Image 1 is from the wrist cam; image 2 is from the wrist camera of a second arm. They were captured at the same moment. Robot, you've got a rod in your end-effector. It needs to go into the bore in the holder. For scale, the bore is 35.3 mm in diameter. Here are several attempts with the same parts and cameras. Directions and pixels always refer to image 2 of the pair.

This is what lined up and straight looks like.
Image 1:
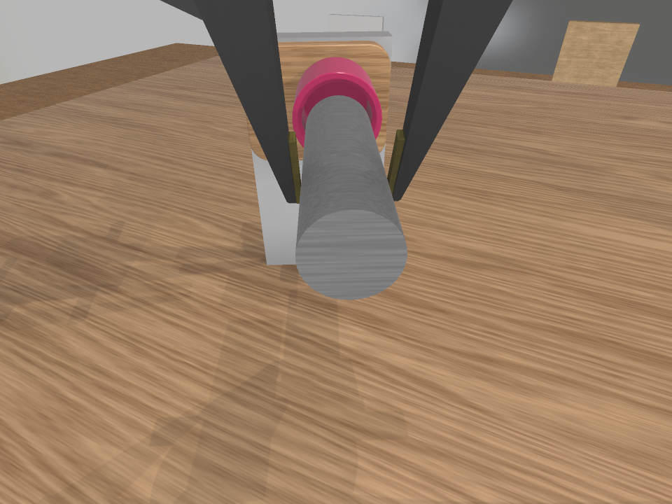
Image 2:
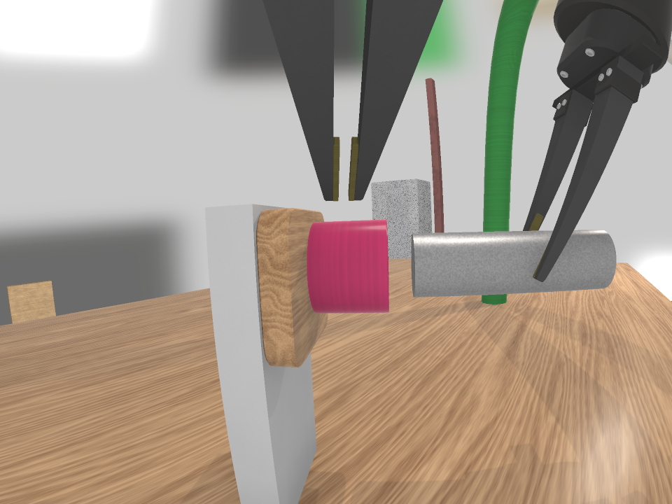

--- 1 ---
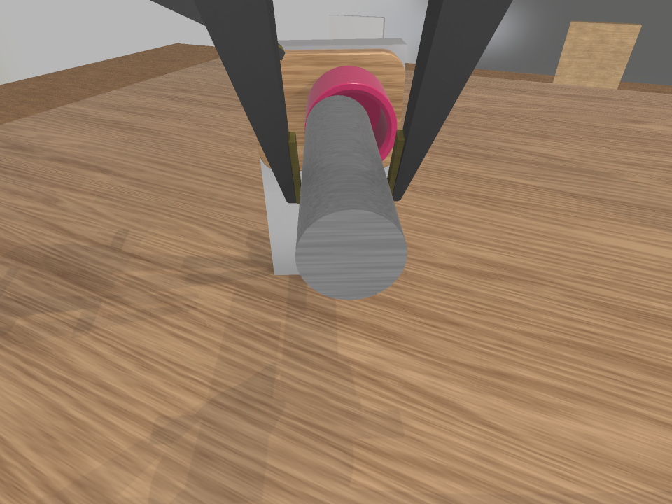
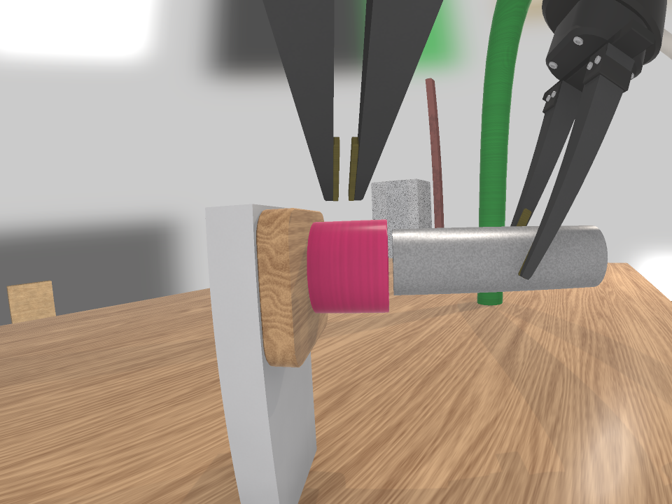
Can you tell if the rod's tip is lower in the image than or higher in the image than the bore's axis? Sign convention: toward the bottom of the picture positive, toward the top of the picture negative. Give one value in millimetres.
-1.7
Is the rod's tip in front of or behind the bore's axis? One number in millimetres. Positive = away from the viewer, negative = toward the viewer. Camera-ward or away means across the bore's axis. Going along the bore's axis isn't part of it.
-6.6
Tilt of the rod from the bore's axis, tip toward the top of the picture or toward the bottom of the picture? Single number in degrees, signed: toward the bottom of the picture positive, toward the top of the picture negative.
0.0
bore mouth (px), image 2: (388, 266)

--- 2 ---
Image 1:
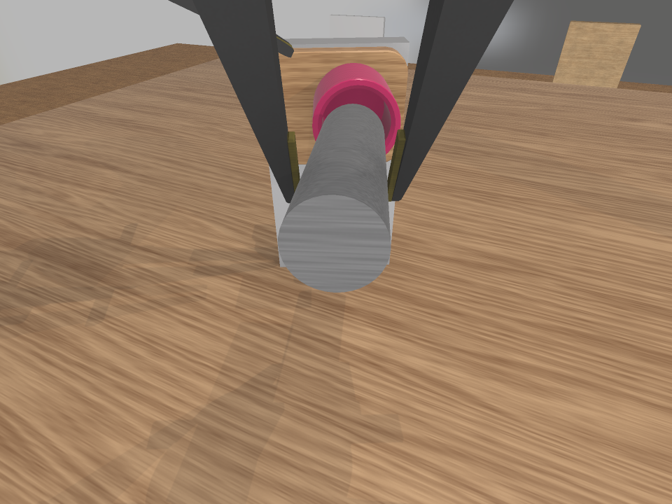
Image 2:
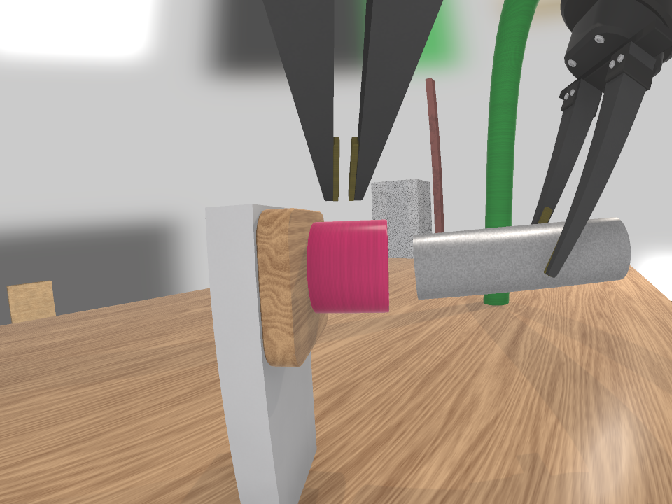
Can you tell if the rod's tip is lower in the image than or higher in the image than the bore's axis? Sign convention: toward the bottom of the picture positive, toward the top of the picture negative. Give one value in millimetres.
+1.0
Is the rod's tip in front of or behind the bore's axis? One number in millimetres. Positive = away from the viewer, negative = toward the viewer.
-2.9
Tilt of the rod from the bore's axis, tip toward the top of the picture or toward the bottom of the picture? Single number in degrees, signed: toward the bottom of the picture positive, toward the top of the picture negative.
+3.3
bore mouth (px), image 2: (388, 266)

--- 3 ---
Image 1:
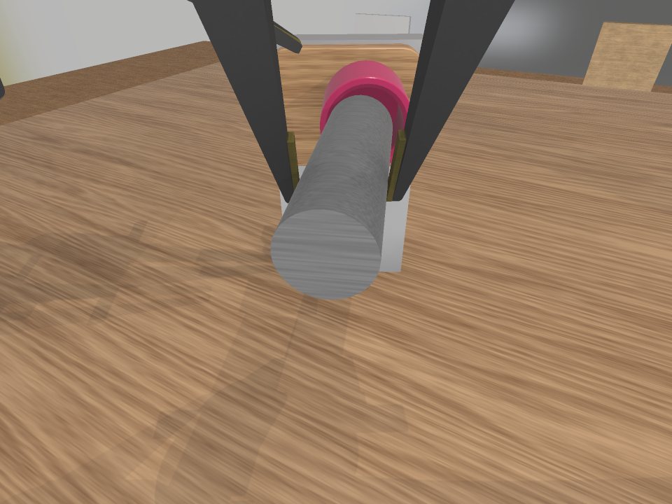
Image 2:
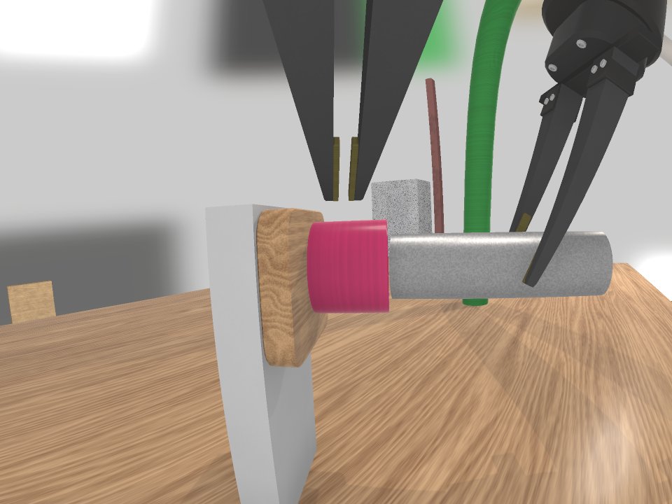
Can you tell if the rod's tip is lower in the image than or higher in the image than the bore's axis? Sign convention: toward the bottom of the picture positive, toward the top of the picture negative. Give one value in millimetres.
+0.3
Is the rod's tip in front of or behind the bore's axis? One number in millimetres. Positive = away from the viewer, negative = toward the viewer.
-3.2
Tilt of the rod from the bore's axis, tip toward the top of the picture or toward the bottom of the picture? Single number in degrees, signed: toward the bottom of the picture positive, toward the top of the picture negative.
-0.9
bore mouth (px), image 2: (388, 266)

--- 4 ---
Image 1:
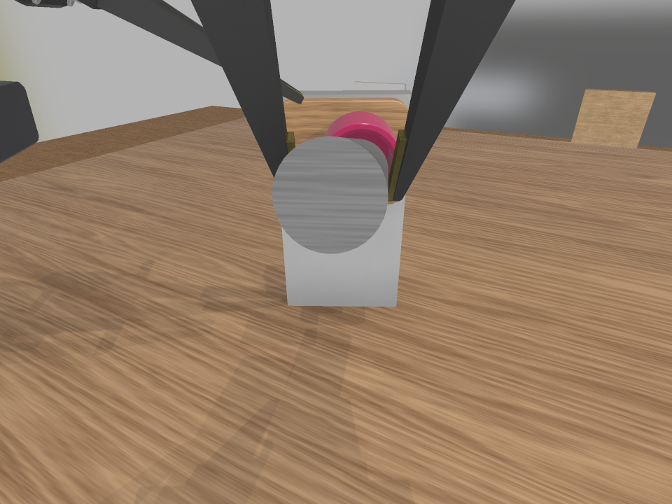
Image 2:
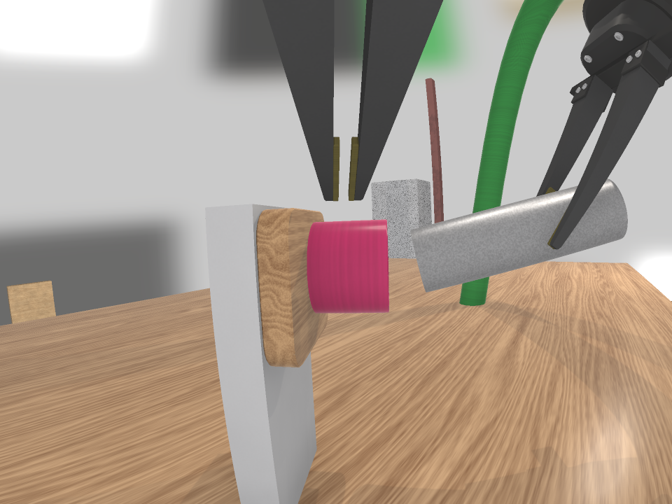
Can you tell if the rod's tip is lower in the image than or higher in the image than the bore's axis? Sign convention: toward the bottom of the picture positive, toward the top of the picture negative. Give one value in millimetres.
-2.0
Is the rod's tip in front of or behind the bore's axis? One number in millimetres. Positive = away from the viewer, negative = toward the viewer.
-2.4
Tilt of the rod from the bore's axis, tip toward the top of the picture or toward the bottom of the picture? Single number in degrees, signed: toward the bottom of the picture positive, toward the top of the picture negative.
+12.6
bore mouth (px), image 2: (388, 266)

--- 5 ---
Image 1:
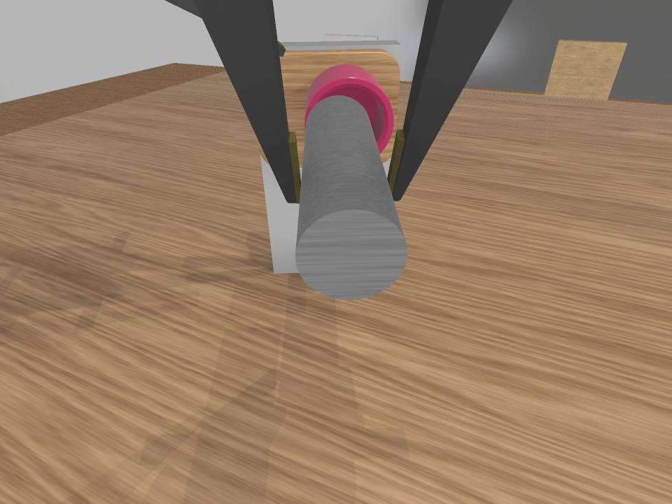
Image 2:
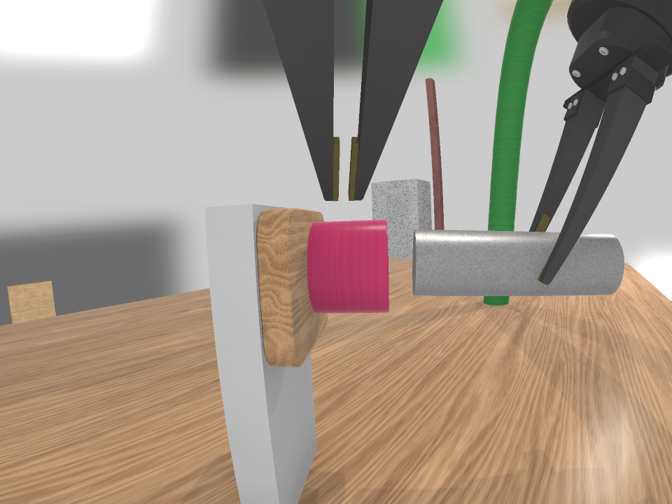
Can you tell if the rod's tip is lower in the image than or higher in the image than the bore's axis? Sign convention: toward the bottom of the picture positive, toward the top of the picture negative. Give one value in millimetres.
-1.3
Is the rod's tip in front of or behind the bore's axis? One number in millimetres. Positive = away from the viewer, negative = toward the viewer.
-6.5
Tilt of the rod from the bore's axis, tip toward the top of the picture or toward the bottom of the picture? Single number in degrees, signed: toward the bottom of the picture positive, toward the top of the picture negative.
-2.3
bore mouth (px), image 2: (388, 266)
